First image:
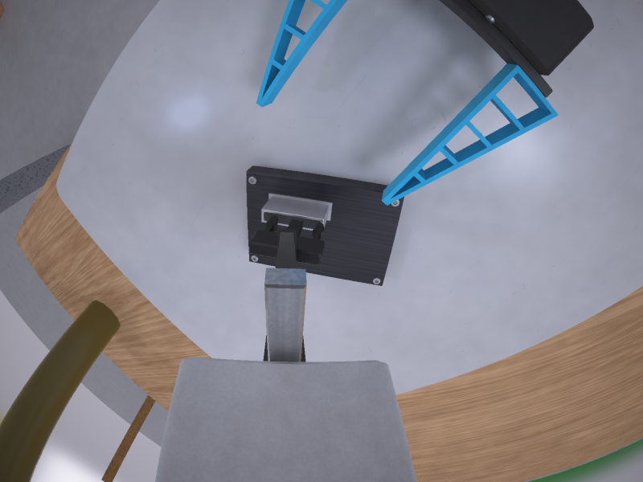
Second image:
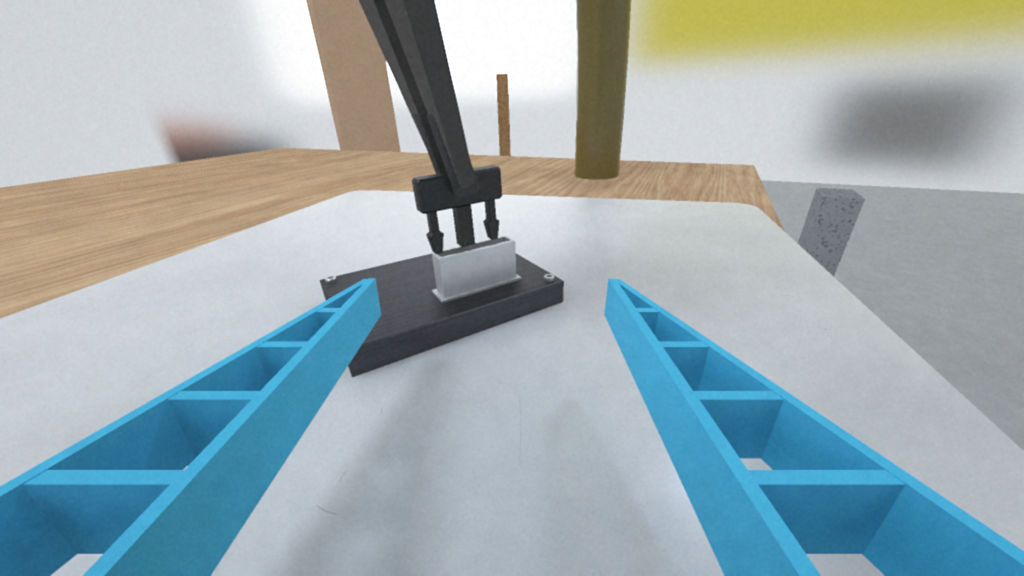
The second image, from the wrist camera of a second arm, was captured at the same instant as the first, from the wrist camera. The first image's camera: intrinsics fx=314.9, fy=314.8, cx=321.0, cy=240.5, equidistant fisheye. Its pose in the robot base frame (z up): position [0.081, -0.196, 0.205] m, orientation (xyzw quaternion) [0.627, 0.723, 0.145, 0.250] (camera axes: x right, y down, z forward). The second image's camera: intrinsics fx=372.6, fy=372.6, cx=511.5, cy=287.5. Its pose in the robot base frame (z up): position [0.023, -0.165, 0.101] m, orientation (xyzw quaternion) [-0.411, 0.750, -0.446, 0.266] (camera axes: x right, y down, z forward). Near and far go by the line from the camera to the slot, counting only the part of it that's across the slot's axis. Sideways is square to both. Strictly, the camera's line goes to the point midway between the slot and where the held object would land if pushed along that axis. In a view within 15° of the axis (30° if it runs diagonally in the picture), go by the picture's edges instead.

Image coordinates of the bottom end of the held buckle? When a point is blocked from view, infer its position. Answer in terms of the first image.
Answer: (297, 223)
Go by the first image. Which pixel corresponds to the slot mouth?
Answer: (291, 220)
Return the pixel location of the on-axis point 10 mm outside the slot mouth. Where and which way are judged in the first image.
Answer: (287, 228)
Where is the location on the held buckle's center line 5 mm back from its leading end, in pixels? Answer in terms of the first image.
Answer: (295, 227)
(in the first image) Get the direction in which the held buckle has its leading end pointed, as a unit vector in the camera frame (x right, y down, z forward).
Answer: [0.16, -0.53, 0.83]
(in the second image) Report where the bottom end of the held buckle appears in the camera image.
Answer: (466, 244)
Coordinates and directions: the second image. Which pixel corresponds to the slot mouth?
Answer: (474, 246)
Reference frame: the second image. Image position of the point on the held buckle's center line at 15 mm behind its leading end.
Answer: (462, 214)
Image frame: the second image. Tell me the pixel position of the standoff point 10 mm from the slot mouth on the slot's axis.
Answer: (472, 226)
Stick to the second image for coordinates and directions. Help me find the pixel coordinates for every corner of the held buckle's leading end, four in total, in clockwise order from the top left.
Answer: (431, 251), (493, 235), (498, 238), (436, 254)
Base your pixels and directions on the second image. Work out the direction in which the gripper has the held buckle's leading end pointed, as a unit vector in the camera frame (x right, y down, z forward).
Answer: [0.05, 0.88, 0.46]
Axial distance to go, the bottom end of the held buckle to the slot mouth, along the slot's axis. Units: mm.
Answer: 1.8 mm
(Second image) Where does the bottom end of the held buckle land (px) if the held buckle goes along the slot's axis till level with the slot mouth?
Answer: (466, 248)
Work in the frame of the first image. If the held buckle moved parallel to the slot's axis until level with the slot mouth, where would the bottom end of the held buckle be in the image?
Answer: (298, 222)
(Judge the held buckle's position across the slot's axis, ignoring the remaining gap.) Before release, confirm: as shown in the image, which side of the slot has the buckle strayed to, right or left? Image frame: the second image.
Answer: Left
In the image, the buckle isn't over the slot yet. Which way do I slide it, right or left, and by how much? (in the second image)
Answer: Right, 4.0 mm
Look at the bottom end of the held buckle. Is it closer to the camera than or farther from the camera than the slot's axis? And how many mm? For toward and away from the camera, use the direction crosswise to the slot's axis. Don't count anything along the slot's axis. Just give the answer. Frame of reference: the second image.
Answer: 1.6 mm closer
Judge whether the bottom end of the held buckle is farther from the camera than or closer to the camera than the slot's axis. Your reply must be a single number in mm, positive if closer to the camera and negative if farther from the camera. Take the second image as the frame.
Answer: 1.6
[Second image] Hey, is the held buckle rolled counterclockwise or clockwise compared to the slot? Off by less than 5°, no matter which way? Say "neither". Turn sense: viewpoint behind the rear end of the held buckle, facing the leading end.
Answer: neither
